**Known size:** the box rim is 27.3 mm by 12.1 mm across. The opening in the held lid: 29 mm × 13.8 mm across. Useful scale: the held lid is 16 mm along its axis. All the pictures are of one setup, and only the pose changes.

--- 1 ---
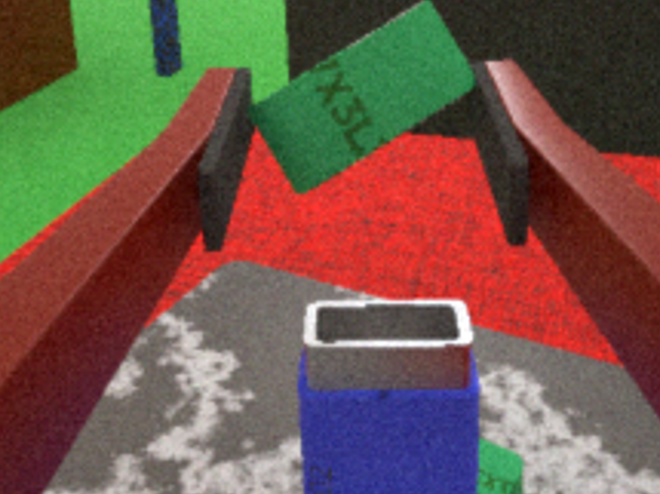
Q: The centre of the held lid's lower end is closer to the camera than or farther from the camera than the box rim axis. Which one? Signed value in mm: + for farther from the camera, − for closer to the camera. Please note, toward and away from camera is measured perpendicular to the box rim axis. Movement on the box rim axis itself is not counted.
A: 4.9
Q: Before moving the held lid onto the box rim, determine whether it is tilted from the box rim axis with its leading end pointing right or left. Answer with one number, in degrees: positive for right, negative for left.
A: 30
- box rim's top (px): (386, 322)
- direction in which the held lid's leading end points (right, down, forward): [0.52, 0.85, -0.01]

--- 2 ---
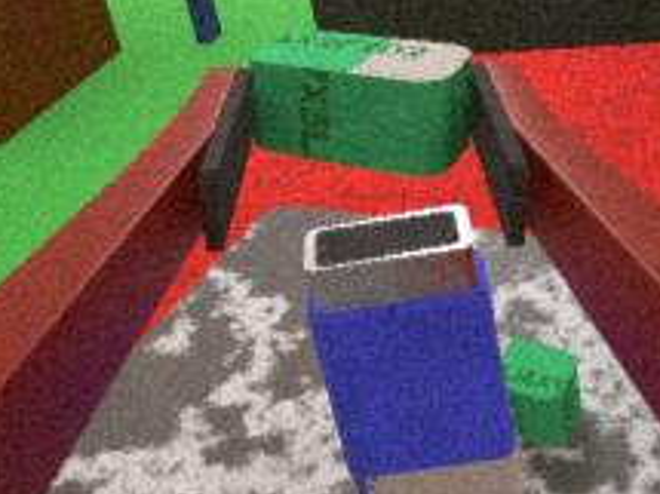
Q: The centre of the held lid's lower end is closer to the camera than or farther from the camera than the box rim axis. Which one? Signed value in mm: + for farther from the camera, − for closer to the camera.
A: 6.2
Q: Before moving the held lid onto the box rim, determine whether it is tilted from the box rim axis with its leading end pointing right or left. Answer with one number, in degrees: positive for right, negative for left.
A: -10
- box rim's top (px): (385, 237)
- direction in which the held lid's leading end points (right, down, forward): [0.04, 0.96, 0.29]

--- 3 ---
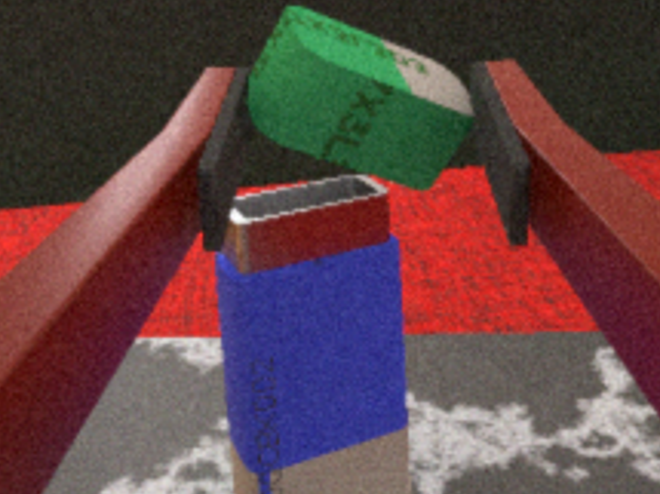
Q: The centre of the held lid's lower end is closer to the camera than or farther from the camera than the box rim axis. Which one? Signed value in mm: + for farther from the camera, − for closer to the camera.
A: -1.0
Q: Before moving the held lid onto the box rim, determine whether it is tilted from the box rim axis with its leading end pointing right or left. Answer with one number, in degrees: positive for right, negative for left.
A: -31
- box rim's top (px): (303, 196)
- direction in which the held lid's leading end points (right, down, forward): [-0.47, 0.83, 0.31]

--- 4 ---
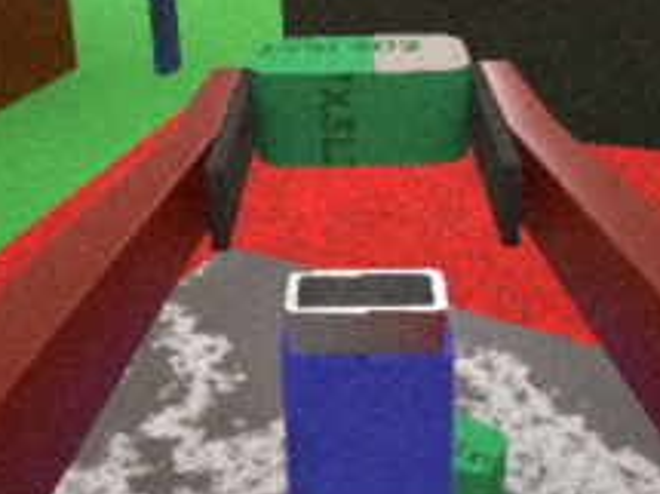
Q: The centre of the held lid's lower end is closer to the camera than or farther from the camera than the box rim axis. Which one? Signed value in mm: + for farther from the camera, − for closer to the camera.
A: 0.0
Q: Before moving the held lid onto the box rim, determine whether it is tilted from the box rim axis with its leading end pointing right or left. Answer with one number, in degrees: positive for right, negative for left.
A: 0
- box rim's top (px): (365, 290)
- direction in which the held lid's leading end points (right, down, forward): [0.04, 0.96, 0.29]

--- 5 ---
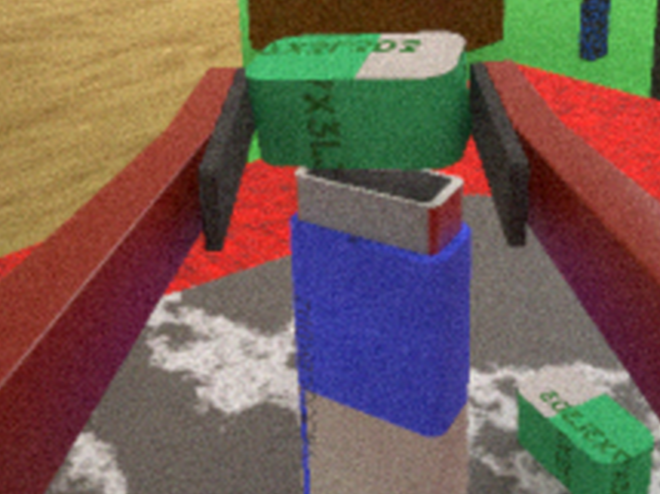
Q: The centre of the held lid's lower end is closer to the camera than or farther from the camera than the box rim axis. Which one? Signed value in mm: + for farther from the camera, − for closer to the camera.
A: -1.9
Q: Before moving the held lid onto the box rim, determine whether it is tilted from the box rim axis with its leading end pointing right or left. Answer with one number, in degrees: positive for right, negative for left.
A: 6
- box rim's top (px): (377, 176)
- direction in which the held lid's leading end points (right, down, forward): [0.14, 0.93, 0.34]

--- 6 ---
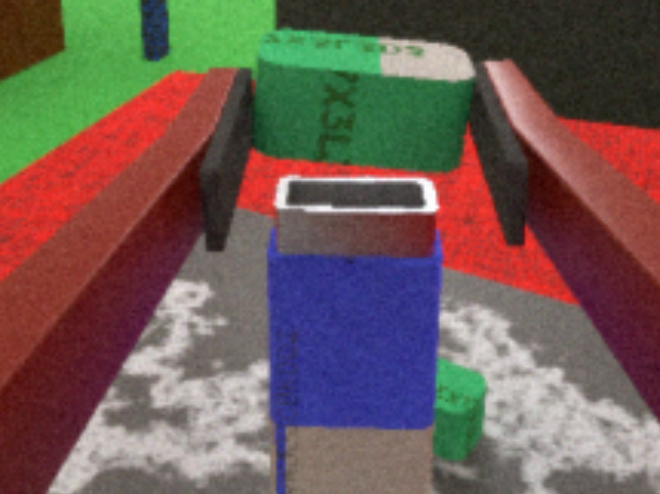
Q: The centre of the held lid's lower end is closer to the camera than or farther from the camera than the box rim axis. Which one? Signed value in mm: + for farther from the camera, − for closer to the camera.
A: -3.9
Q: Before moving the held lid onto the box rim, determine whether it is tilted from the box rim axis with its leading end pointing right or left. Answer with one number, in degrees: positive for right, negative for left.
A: -5
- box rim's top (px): (355, 193)
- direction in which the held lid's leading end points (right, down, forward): [-0.09, 0.95, 0.30]

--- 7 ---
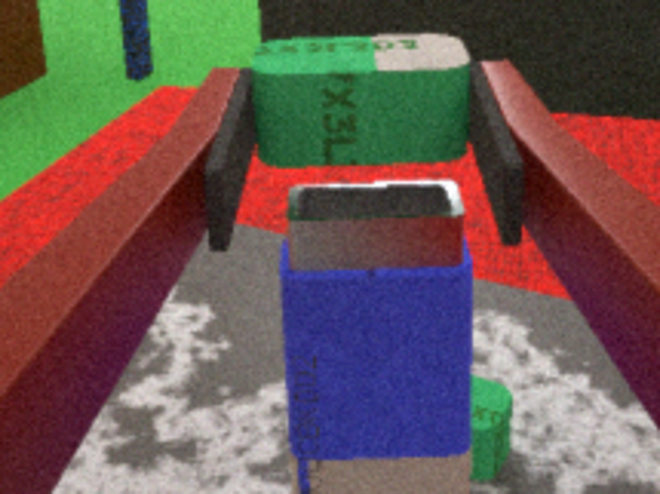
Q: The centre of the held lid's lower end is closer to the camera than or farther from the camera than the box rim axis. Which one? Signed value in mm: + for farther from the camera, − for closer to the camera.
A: 8.8
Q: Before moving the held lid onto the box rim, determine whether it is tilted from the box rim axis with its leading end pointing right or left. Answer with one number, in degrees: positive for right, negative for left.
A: 0
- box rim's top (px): (373, 200)
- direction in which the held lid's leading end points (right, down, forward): [0.04, 0.96, 0.28]

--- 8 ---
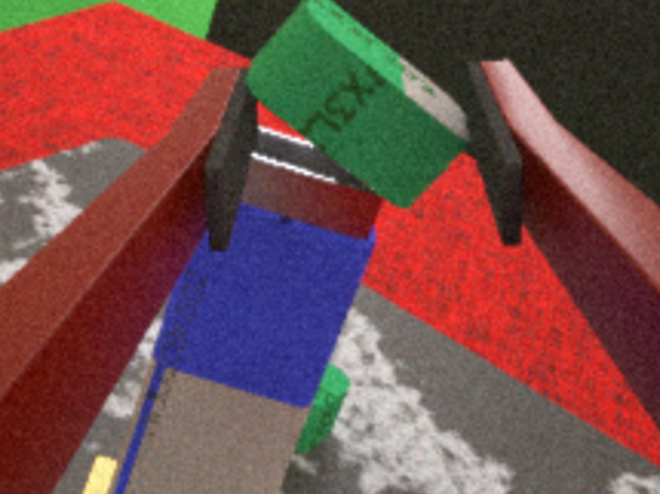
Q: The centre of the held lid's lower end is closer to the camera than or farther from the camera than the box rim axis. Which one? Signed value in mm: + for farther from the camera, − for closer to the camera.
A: -2.2
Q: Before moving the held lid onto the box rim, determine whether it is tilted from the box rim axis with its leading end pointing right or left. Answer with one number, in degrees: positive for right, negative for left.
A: -21
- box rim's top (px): (309, 158)
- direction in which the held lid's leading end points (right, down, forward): [-0.64, 0.73, 0.24]
